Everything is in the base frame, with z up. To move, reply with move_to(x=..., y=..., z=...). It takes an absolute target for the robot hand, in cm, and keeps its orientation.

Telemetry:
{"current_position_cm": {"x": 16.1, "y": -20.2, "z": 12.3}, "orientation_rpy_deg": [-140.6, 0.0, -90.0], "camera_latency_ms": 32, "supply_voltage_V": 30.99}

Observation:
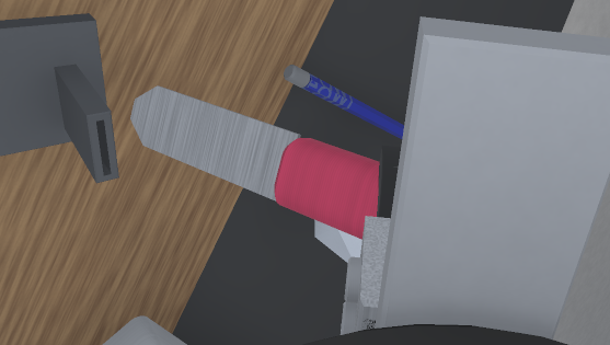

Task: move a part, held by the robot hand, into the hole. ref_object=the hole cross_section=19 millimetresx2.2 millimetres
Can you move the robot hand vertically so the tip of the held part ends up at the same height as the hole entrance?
move_to(x=16.1, y=-20.2, z=12.0)
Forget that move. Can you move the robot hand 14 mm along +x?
move_to(x=17.5, y=-20.2, z=12.3)
